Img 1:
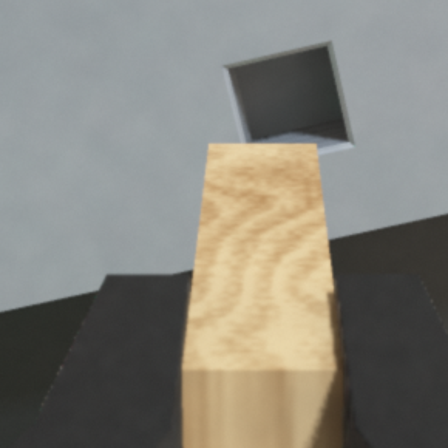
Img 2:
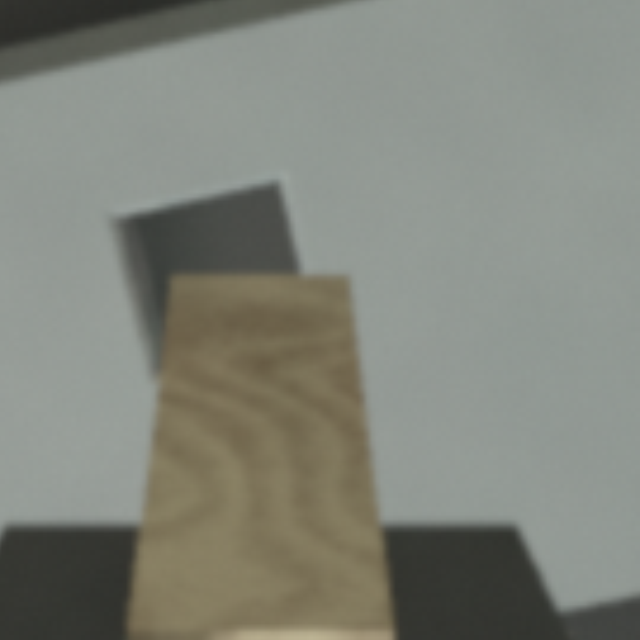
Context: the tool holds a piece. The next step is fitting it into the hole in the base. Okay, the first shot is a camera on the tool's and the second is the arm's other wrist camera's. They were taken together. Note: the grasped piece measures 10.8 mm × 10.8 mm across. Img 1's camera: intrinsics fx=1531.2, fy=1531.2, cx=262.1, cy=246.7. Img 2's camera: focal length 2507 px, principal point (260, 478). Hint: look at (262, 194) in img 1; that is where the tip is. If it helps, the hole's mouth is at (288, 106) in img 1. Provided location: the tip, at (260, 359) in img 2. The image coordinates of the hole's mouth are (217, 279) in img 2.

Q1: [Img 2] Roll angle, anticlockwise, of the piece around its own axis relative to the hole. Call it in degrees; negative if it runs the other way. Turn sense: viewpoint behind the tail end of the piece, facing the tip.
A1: -13
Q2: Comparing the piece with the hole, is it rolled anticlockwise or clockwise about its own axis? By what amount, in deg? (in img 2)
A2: 13° clockwise
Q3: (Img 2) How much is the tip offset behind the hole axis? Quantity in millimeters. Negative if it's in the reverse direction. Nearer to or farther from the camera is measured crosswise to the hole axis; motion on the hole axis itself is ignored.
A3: -2.3
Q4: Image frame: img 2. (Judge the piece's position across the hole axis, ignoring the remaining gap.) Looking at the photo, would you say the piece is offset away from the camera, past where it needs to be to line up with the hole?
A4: No
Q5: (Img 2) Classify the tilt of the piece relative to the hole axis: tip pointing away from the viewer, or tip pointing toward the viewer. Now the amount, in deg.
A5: 0°
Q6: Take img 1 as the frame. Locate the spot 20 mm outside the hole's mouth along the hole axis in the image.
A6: (291, 155)
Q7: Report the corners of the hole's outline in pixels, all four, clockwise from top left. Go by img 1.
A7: (227, 69), (327, 46), (349, 143), (251, 165)
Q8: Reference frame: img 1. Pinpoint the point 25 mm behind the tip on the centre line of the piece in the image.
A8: (262, 283)
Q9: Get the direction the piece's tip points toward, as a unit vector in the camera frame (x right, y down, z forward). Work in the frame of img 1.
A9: [0.00, -0.34, 0.94]
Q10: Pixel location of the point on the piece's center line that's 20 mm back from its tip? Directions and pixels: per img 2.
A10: (260, 467)
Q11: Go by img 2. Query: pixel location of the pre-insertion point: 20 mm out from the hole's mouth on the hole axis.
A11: (212, 361)
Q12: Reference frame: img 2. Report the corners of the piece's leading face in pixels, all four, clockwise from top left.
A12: (172, 274), (349, 274), (347, 441), (174, 441)
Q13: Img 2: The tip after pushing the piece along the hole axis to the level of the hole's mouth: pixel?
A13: (260, 249)
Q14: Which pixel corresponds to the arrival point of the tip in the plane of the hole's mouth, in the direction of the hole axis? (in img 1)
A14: (262, 125)
